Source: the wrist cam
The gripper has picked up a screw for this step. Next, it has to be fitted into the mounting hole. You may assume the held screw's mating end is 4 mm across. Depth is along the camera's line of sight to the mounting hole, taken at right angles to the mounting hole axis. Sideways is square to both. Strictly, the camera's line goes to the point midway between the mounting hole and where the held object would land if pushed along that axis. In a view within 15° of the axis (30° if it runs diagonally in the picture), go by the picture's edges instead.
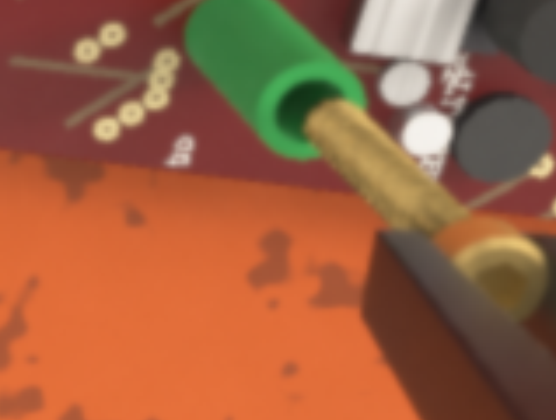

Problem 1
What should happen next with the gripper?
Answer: It's lined up and straight, so guide it straight in.
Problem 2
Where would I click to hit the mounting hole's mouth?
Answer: (310, 110)
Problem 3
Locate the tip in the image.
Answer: (333, 125)
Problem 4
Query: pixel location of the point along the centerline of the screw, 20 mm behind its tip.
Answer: (480, 271)
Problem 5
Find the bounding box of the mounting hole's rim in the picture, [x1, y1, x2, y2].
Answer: [274, 78, 346, 143]
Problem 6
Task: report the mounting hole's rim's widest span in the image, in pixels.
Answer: 75 px
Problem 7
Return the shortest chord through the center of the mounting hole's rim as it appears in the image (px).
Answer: 62 px
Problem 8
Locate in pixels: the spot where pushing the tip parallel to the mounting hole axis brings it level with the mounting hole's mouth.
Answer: (315, 107)
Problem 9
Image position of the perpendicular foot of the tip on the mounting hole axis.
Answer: (328, 129)
